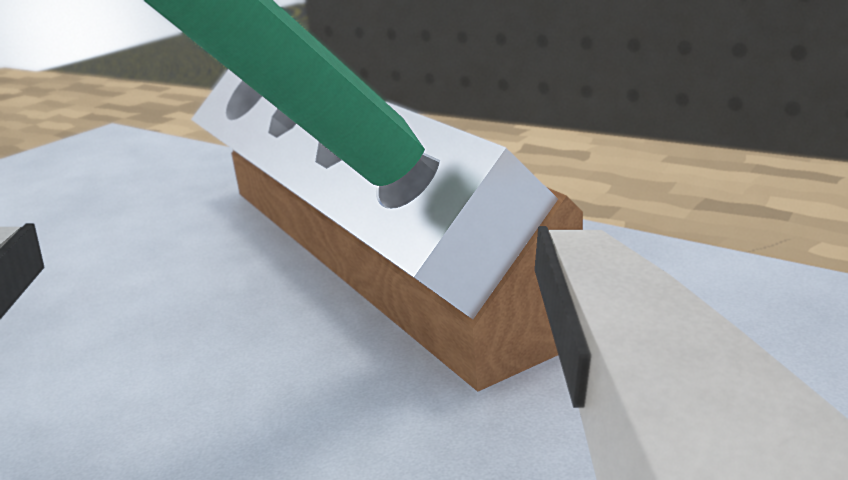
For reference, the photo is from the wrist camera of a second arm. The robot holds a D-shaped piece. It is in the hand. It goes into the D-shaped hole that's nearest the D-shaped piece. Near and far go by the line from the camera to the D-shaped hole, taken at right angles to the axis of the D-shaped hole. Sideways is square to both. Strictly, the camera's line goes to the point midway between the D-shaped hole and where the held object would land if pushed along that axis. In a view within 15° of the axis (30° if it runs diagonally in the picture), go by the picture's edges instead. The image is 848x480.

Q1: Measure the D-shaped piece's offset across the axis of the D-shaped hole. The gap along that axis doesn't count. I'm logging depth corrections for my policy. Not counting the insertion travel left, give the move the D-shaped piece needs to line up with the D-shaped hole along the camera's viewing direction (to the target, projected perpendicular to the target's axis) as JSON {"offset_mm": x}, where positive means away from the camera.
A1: {"offset_mm": 5.8}
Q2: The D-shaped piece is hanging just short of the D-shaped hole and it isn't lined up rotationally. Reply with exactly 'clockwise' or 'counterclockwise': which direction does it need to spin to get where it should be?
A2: counterclockwise
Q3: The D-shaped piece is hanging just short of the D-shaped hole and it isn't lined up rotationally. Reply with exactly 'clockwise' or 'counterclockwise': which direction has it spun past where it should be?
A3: clockwise
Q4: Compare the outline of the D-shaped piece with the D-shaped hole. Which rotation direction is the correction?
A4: Counterclockwise
